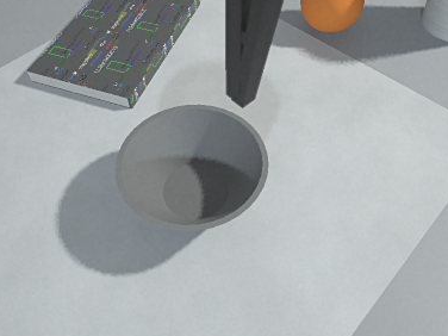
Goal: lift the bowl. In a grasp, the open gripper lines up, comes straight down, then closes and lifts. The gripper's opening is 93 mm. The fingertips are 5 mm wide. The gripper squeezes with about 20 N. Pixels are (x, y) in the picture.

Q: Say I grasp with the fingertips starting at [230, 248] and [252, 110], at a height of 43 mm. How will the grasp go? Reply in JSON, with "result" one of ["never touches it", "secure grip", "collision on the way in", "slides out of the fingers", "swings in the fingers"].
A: {"result": "never touches it"}
